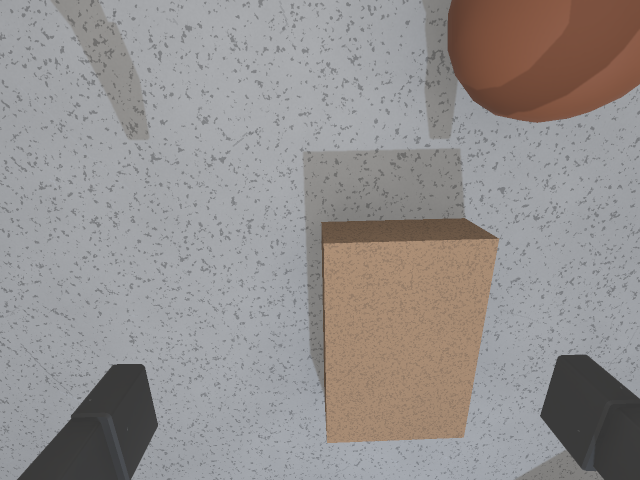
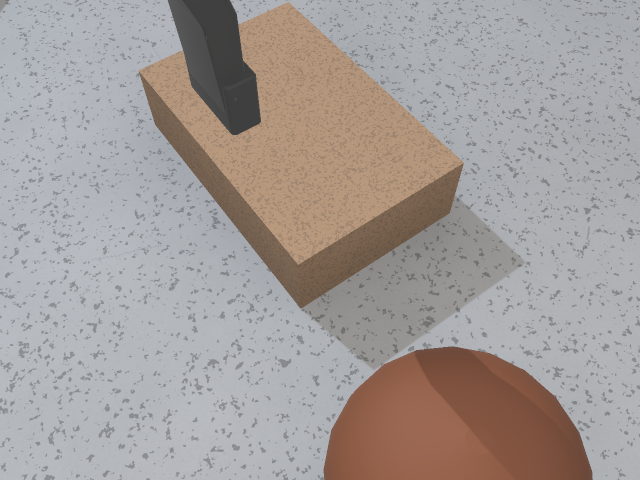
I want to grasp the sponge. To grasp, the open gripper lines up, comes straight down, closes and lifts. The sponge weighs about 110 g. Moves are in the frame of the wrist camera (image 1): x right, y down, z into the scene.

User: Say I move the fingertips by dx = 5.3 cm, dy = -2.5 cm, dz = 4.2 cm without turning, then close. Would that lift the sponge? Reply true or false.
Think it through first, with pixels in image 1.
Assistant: Open fingertips: (351, 275) and (608, 271)
Their height above the table: 1.5 cm
Way in: a finger hits the sponge at (352, 310).
Answer: false

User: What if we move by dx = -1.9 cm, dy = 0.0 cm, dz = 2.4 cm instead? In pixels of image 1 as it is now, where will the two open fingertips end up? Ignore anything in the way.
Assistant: (133, 359) and (437, 353)

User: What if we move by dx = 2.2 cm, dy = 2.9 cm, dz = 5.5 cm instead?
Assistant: (273, 402) and (507, 396)

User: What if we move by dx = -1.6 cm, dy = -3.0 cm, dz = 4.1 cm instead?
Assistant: (166, 262) and (428, 259)

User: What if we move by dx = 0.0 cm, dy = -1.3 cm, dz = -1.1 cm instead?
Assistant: (127, 359) and (580, 350)

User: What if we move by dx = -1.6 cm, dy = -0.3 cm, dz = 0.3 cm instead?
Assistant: (96, 377) and (479, 369)
